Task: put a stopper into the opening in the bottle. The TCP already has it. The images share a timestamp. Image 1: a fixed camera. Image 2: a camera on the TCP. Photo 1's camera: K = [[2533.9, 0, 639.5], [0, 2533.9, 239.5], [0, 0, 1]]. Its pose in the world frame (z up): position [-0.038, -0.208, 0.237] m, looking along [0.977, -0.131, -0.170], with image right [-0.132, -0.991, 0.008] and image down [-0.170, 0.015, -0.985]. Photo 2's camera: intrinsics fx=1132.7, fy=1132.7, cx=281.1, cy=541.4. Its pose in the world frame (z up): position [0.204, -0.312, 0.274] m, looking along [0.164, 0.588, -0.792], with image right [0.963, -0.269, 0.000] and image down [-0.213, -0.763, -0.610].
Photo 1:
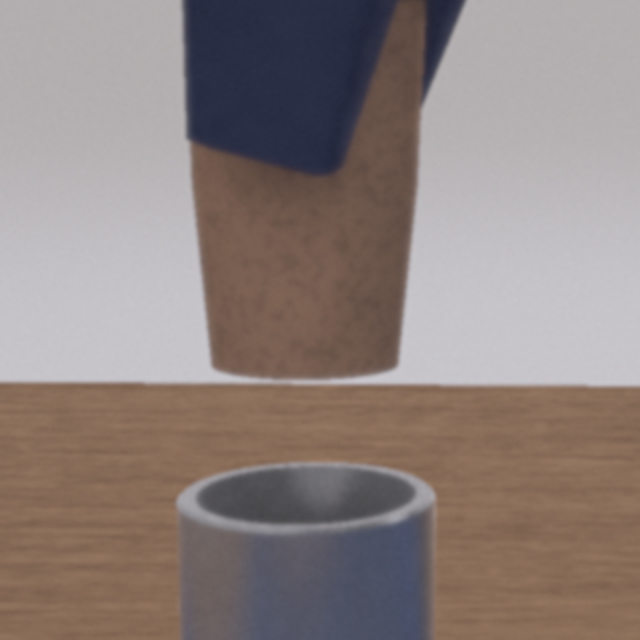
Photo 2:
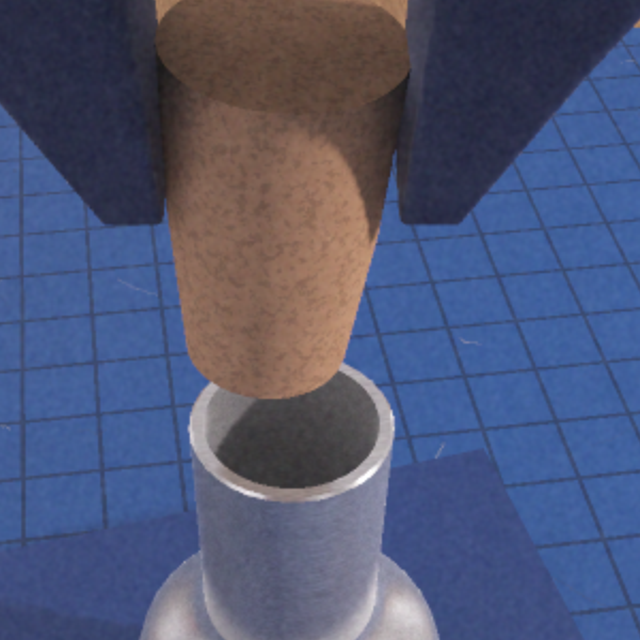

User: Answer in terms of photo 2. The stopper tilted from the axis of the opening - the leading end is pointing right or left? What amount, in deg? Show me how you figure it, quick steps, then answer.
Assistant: Leading end at (266, 342)
30 mm back along its center line: (279, 127)
If it were straight, that would be at (263, 126)
The difference has a component of 16.5 px right
At about 9.57 px/mm, that's 16.5 / 9.57 = 1.7 mm
Its rear end leans asin(1.7 / 30) = 3° that way, so its leading end points left
Final answer: 3° left
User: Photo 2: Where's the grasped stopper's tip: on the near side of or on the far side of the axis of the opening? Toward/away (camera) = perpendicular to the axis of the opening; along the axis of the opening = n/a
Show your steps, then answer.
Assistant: Photo 2: leading end at (266, 342), opening at (291, 421)
Photo 1: leading end at (305, 364), opening at (306, 494)
Let g be the gap along the axis, d the offset away from photo 2's camera, and s the offset to the right in photo 2
s ≈ -3.3 mm
In photo 2 it looks 9.9 mm out along the axis: 0.69 g + 0.72 d + 0.01 s = 9.9
In photo 1 it looks 0.1 mm across the axis (right is positive): -0.96 d + 0.27 s = 0.1
Solving: g = 15.5 mm, d = -1.0 mm
Final answer: near side
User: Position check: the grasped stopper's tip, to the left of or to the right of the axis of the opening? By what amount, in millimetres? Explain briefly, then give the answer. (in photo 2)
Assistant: Leading end at (266, 342), opening at (291, 421)
Gap along the axis ≈ 15.4 mm
Pushed straight in, it lands at (267, 426)
Its miss has a component of 24.2 px left
Scale that way ≈ 7.32 px/mm
Offset = 24.2 / 7.32 = 3.3 mm
Final answer: 3.3 mm left
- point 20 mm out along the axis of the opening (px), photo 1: (303, 316)
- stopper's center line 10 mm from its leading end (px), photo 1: (305, 272)
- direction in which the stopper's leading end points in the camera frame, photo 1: [-0.02, 0.99, 0.11]
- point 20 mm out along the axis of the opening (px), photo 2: (292, 308)
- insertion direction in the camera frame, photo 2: [0.00, 0.61, 0.79]
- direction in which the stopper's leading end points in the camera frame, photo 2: [-0.06, 0.61, 0.79]
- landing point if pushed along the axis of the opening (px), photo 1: (307, 502)
